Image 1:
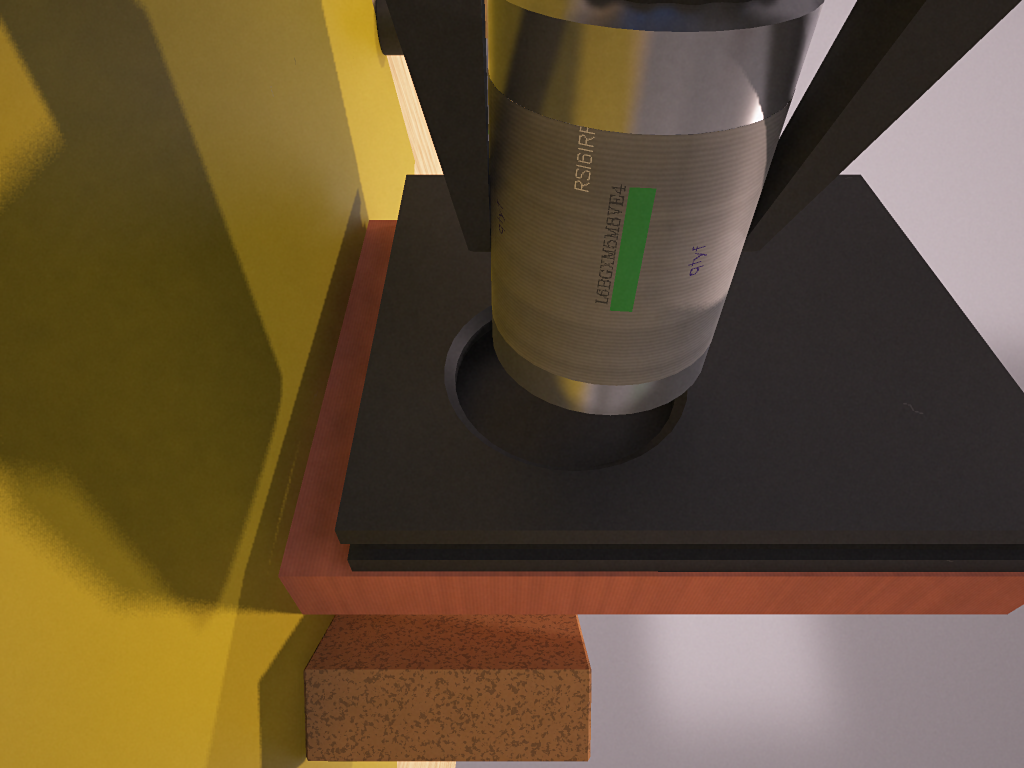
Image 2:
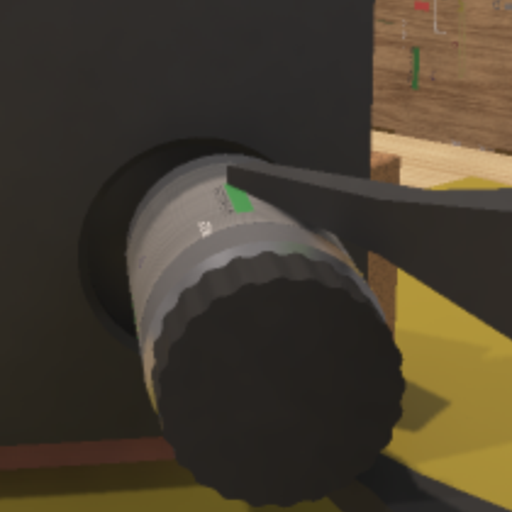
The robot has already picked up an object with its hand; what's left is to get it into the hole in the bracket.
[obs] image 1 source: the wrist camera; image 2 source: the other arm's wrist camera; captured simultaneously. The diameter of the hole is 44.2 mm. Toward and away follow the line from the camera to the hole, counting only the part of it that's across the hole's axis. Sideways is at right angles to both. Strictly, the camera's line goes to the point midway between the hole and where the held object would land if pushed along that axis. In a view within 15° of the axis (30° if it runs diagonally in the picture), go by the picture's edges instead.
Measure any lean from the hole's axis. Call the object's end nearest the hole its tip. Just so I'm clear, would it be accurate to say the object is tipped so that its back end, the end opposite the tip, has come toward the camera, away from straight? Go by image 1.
No
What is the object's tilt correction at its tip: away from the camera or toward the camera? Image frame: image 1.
The tip needs 2° away from the camera.
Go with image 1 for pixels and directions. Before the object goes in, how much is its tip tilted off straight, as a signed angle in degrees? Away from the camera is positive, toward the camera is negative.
-2°
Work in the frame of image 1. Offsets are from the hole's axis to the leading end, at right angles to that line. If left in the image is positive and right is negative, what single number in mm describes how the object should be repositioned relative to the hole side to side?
+5.2 mm
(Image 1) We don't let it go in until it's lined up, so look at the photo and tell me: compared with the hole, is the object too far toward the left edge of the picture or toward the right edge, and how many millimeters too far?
Toward the right edge, 5.2 mm
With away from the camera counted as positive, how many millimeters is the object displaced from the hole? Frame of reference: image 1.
-2.8 mm
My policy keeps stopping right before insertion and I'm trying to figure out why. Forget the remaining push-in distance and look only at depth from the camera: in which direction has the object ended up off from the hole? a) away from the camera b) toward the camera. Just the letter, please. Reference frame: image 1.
b
